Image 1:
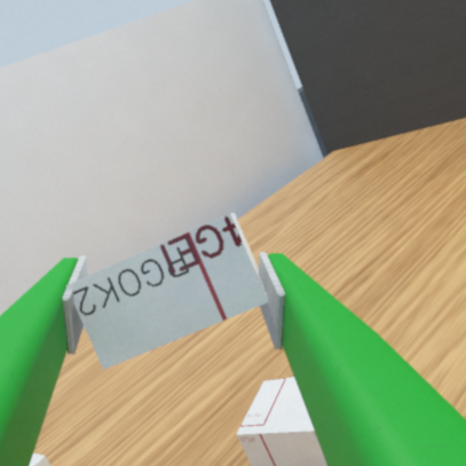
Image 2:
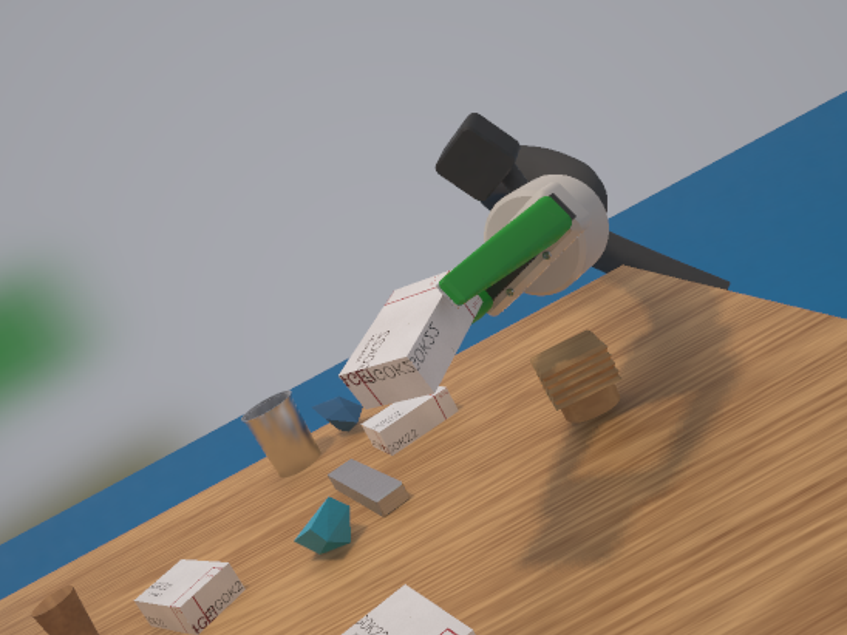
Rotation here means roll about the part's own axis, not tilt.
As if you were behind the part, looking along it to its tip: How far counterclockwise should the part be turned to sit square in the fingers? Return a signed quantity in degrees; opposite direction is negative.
-23
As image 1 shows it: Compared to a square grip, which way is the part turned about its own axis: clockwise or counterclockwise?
counterclockwise
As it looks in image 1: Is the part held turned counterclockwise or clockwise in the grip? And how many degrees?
counterclockwise, 23°
